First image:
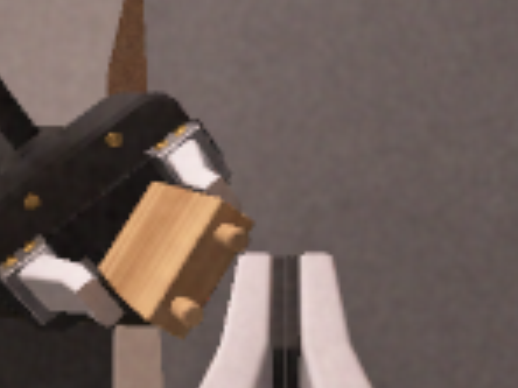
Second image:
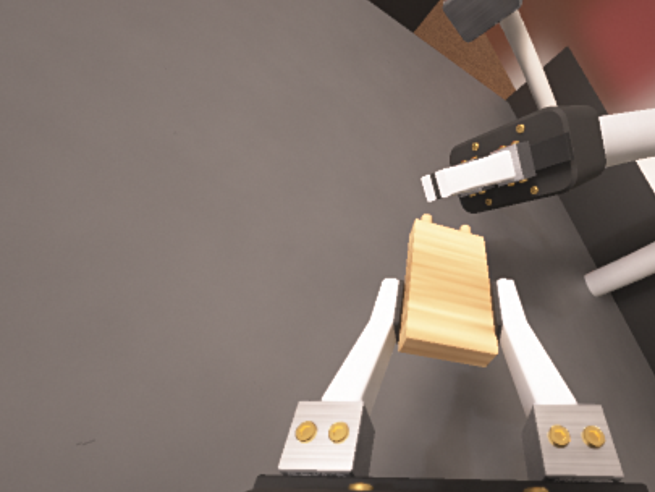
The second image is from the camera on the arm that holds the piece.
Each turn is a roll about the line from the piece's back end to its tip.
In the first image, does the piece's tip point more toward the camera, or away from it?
Toward

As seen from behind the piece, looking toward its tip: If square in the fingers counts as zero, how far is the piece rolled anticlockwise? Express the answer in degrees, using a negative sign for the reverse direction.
-20

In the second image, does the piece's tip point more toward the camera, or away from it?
Away

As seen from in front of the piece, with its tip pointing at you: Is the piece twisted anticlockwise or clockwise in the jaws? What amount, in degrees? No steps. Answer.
Anticlockwise, 20°

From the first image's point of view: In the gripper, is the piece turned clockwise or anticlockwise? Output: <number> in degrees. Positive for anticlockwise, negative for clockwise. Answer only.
+20

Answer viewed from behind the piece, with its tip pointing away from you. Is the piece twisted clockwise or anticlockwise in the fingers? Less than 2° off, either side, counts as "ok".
Clockwise
